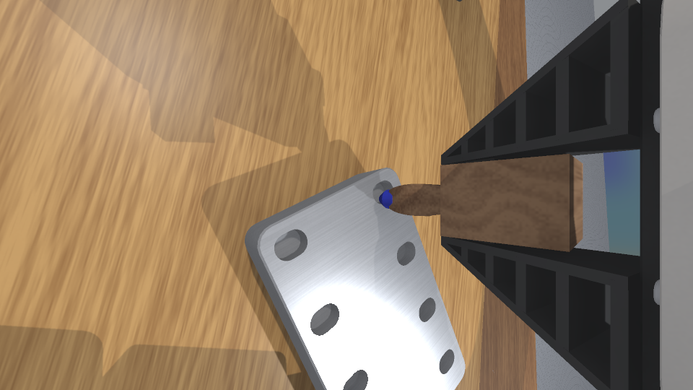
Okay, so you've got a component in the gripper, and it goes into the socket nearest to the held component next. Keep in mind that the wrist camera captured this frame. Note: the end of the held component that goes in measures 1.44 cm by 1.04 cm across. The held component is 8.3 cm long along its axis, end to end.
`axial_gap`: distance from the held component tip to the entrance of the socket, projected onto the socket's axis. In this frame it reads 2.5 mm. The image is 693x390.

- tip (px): (382, 198)
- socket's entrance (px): (383, 192)
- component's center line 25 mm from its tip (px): (422, 199)
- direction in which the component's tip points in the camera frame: [-0.68, 0.00, 0.74]
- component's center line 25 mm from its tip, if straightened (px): (416, 196)
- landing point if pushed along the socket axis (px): (380, 199)

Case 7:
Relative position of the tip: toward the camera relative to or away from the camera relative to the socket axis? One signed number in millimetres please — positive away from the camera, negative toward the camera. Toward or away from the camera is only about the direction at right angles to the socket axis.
-3.2

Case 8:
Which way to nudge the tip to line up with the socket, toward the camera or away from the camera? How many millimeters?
3.2 mm away

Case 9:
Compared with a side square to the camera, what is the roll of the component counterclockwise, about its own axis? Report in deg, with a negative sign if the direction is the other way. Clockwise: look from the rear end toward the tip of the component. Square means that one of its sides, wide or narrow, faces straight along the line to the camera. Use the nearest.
+1

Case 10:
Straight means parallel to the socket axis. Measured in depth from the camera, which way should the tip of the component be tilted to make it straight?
Away from the camera

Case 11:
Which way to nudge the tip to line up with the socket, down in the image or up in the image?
up

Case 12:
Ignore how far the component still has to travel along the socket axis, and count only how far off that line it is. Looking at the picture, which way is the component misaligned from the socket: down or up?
Down

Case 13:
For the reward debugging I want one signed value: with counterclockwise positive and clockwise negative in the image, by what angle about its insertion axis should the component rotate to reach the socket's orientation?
23°

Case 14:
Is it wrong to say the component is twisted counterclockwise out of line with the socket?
Yes

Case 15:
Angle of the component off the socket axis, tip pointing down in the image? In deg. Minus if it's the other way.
-4

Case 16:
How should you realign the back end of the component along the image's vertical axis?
Tilt it up
